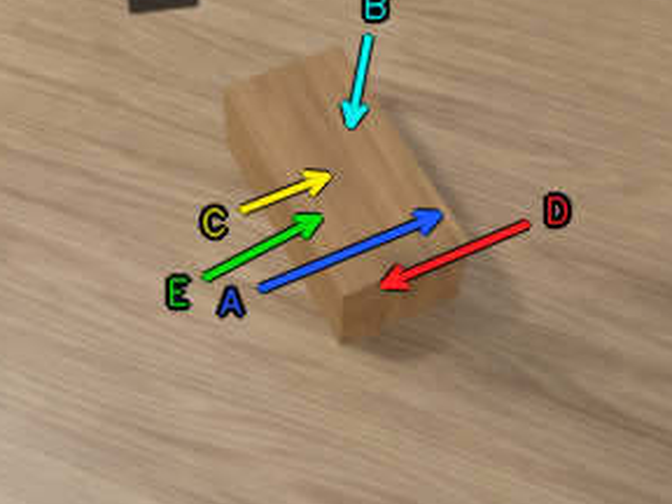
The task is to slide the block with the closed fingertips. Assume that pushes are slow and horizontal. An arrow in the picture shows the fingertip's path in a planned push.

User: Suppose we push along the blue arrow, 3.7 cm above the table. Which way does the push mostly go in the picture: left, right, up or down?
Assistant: right

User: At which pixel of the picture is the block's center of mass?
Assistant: (340, 190)

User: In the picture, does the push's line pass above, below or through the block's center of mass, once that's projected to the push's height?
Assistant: Below it

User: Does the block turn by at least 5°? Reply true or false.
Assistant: true
